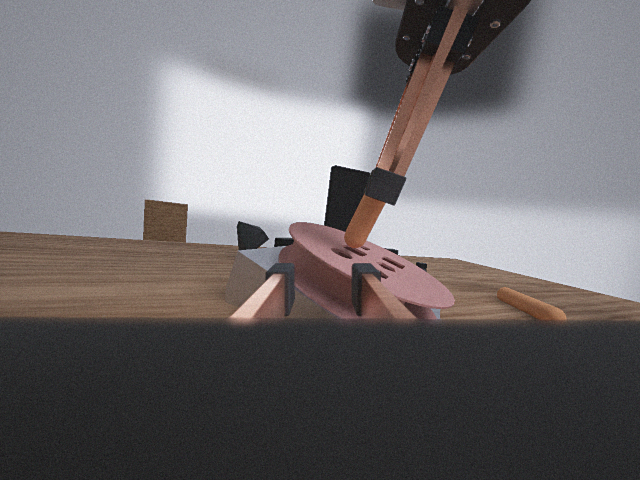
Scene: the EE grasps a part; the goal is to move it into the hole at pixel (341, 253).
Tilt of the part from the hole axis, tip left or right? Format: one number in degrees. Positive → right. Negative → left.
-3
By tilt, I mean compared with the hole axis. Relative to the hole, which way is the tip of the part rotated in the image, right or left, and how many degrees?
Left, 3 degrees
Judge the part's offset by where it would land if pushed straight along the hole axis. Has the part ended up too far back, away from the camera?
Yes
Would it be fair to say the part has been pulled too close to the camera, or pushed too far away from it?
pushed
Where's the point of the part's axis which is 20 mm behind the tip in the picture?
[361, 223]
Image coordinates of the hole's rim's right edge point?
[352, 258]
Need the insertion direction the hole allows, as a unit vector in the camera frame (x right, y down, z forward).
[-0.37, 0.90, 0.23]
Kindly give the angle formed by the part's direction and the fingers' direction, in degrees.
5
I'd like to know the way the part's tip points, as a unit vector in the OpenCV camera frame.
[-0.41, 0.87, 0.27]
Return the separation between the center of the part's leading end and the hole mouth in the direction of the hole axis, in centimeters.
0.47
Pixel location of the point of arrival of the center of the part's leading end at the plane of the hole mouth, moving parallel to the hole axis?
[348, 251]
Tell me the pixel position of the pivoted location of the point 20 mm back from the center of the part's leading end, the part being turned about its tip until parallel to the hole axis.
[360, 223]
